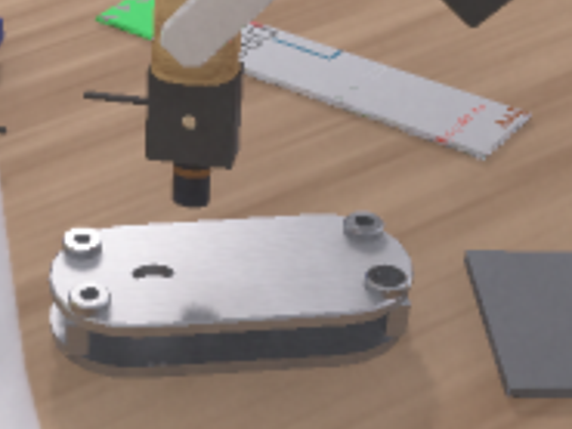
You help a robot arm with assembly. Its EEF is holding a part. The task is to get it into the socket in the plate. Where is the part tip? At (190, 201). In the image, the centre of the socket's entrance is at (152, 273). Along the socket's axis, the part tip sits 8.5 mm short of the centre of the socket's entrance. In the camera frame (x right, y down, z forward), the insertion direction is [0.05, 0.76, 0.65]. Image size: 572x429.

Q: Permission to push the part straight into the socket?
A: Not yet. Tilt the part's back end 3° closer to the camera, pivoting on its leading end. Roll it 20° counterclockwise, as seen from its back end. Shift the part 5.1 mm left and 6.3 mm closer to the camera. Then slide it straight in.

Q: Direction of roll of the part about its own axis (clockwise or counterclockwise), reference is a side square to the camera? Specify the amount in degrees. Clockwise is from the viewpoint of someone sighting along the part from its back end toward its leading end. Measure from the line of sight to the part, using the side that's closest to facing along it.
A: Hard to tell from this view: somewhere between 38° clockwise and 6° clockwise. A closer look or another angle would help.
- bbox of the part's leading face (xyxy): [171, 195, 209, 208]
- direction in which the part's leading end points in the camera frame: [0.05, 0.79, 0.61]
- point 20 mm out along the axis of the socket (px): (155, 157)
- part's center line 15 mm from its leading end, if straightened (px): (194, 111)
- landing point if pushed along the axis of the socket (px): (188, 248)
